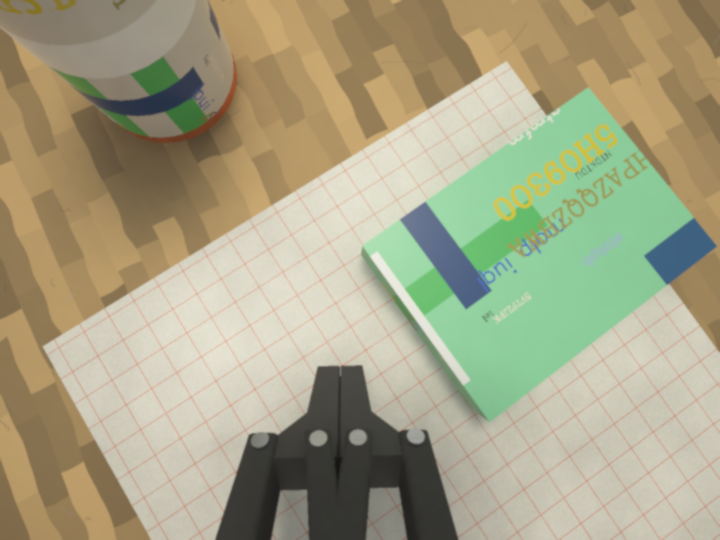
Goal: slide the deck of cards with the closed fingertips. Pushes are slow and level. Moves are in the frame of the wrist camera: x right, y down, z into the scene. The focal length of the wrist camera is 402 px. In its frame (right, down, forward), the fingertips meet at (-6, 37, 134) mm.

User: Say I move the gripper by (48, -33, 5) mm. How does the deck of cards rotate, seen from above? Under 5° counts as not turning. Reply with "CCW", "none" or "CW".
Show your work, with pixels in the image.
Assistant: The push goes from (340, 381) to (479, 283).
In the image, it goes mostly right.
The center of mass is at (528, 250).
The push's line passes through the center of mass.
Pushing right, through the center of mass, slides it with almost no turn.
Answer: none

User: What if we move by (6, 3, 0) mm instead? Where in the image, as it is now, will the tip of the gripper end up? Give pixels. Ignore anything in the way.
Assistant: (359, 390)

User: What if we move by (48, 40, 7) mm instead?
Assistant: (478, 490)
